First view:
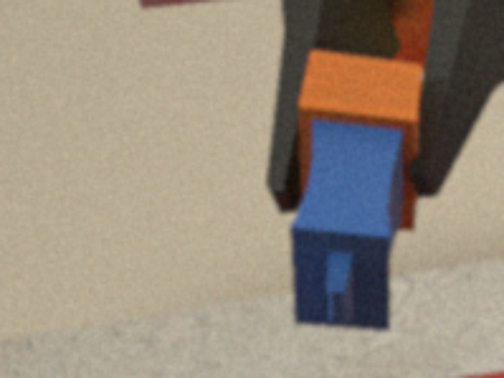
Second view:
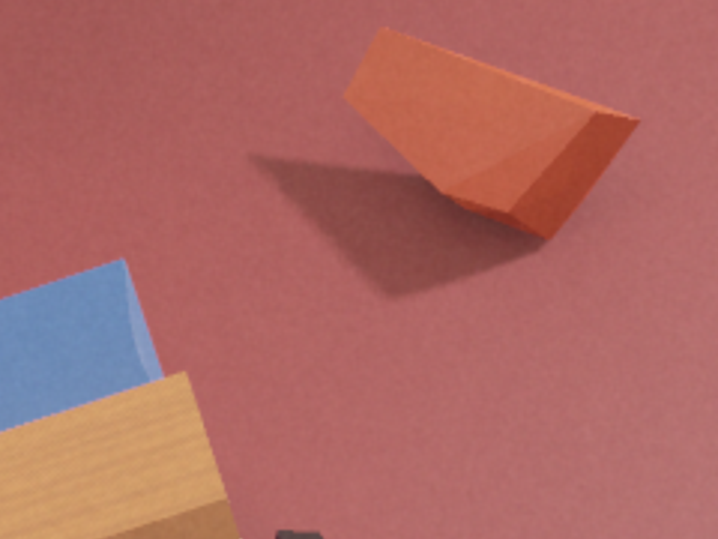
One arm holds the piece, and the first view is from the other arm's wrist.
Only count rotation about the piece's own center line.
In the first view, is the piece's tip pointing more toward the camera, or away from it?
toward
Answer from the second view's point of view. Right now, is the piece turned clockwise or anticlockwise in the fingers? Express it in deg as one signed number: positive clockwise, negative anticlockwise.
-19
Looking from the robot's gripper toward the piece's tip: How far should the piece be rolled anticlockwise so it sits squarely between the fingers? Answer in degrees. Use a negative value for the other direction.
-19
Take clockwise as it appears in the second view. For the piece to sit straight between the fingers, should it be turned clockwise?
yes
